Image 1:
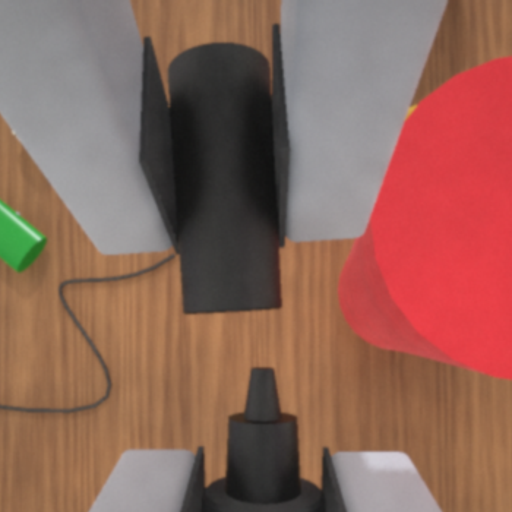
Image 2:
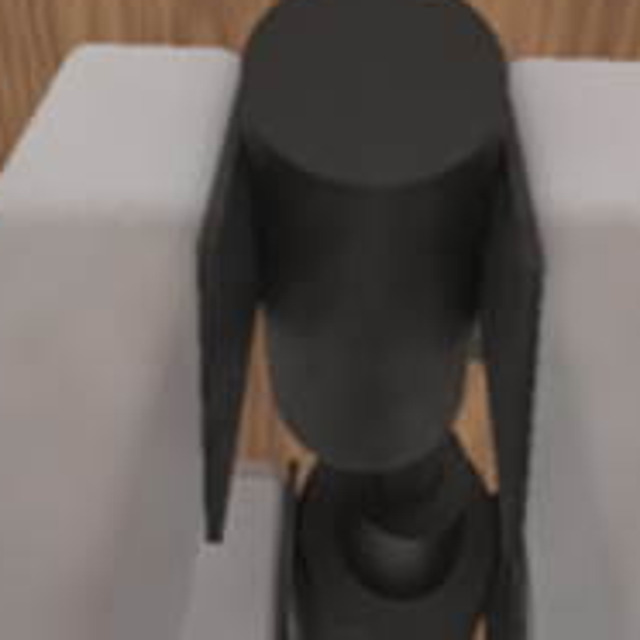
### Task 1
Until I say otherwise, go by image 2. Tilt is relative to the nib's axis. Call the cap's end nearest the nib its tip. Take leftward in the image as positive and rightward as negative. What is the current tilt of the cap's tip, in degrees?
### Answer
-3°
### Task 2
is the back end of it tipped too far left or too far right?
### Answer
left
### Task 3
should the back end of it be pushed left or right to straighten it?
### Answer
right
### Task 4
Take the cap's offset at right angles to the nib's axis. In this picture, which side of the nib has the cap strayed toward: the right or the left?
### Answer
It has strayed toward the left.
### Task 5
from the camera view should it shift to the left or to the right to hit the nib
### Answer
to the right
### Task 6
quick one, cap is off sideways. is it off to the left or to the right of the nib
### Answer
to the left
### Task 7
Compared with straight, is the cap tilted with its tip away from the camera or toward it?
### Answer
It's tilted with its tip away from the camera.
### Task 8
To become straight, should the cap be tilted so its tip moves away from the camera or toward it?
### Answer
It should be tilted so its tip moves toward the camera.
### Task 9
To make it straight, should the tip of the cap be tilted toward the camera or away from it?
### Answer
The tip should be tilted 2° toward the camera.
